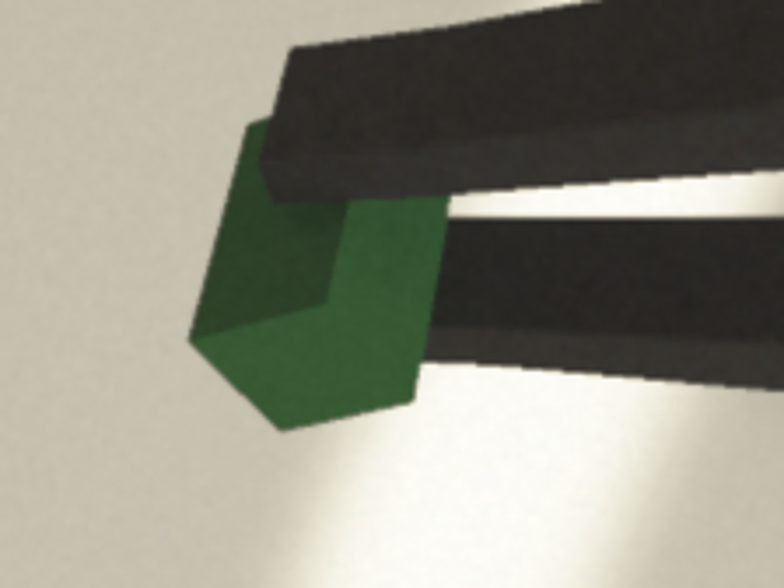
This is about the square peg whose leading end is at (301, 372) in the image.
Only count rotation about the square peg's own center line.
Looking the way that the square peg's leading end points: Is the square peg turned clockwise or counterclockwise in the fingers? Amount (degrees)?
Clockwise, 18°
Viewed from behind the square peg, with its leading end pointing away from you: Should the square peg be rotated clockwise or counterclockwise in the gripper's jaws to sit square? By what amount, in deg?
Counterclockwise, 18°
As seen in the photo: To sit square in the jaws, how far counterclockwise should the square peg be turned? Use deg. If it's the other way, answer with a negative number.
-18
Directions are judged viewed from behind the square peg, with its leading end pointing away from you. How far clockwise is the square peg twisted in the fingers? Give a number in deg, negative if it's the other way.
18
